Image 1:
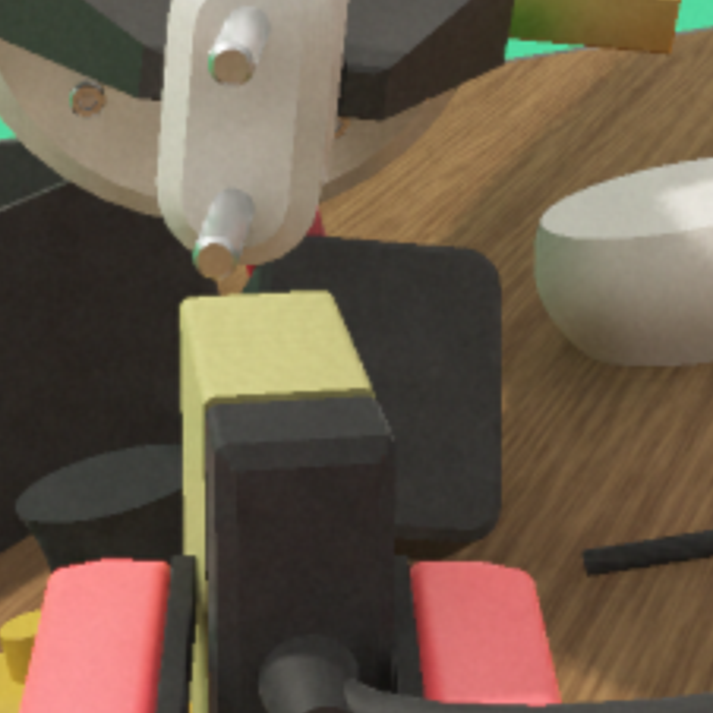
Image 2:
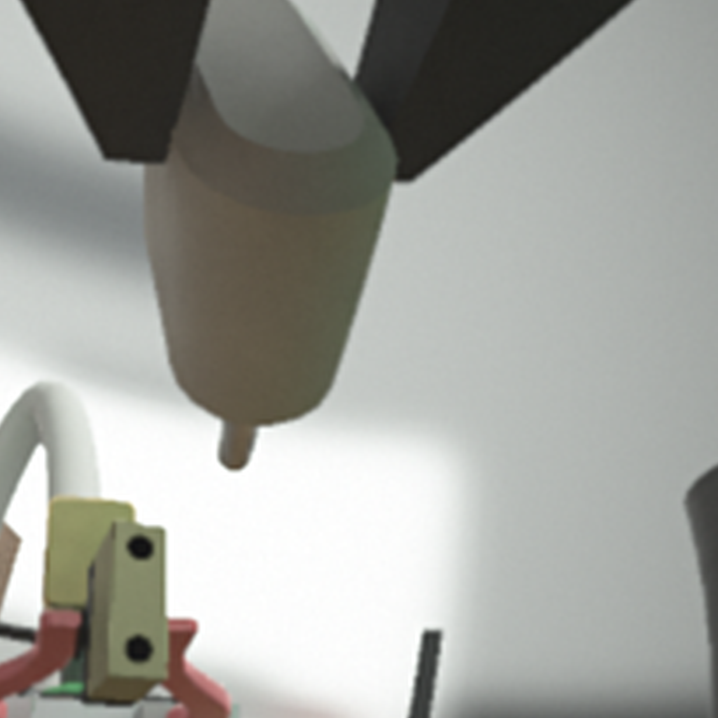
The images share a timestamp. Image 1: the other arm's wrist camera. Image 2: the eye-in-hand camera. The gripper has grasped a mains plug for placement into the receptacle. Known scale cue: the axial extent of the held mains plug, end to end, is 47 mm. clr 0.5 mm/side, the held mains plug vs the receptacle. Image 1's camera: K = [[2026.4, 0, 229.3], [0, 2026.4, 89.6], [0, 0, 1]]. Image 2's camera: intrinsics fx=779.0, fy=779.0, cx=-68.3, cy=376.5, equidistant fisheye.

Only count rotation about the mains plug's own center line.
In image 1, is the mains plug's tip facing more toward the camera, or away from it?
Toward
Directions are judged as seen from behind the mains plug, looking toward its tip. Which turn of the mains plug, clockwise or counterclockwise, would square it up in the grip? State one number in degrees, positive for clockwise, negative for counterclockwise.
-2
